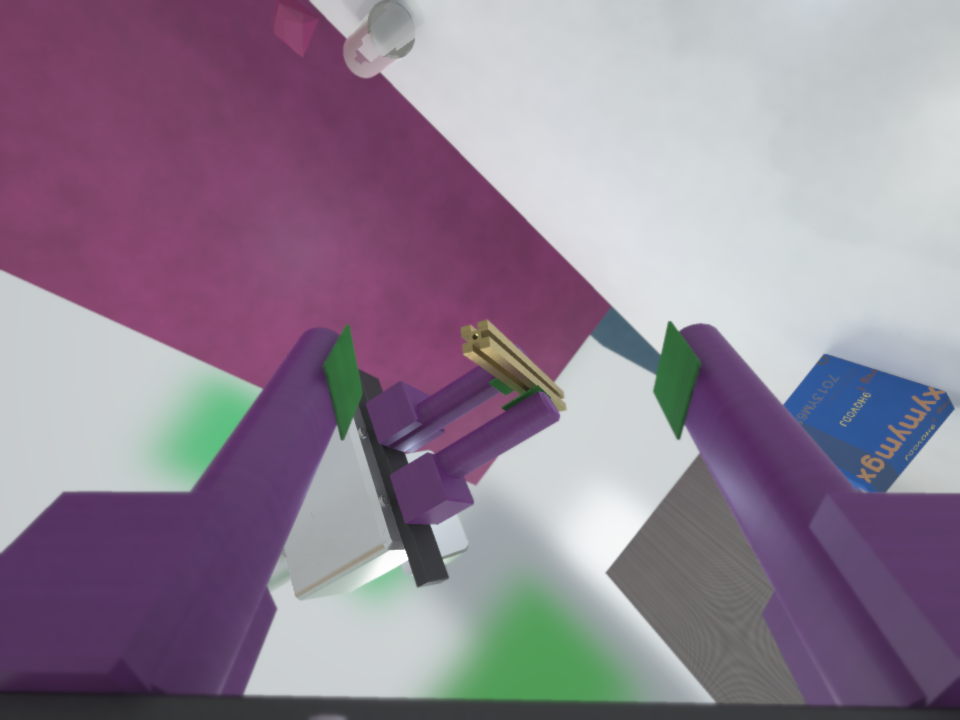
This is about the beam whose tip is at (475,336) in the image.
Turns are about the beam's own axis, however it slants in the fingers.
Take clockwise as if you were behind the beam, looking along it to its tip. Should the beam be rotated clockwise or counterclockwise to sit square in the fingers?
clockwise
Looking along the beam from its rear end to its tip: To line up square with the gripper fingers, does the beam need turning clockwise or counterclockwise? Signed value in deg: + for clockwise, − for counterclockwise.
19.5
